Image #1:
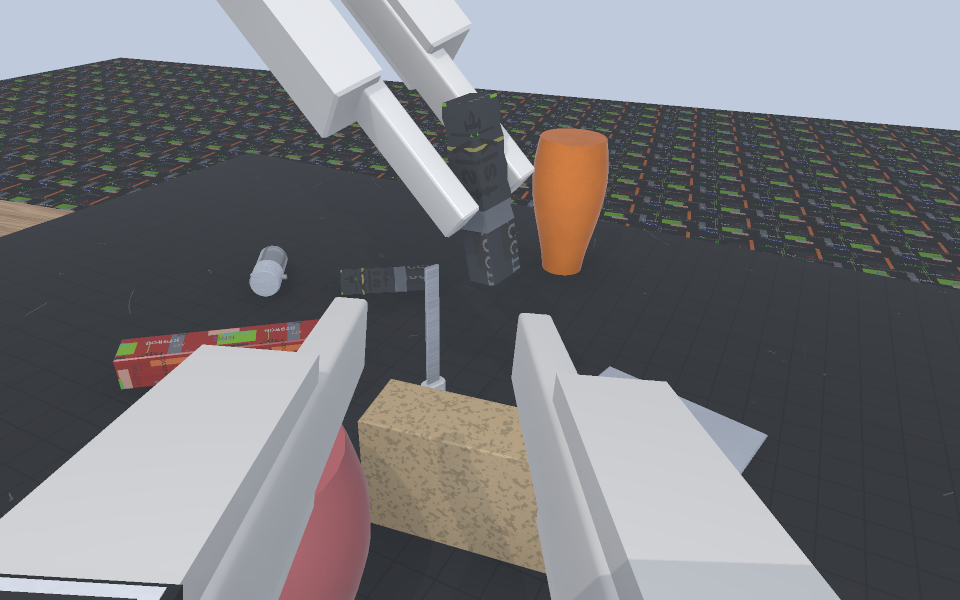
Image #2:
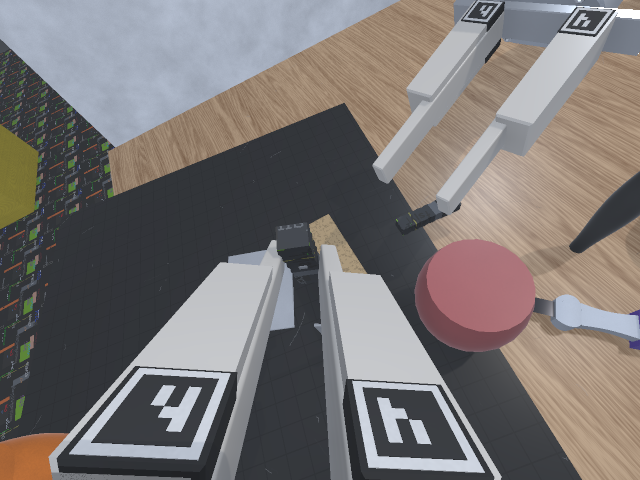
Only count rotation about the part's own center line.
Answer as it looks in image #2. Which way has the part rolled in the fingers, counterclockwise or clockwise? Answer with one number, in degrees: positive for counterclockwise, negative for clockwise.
10
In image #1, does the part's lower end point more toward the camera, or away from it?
Away
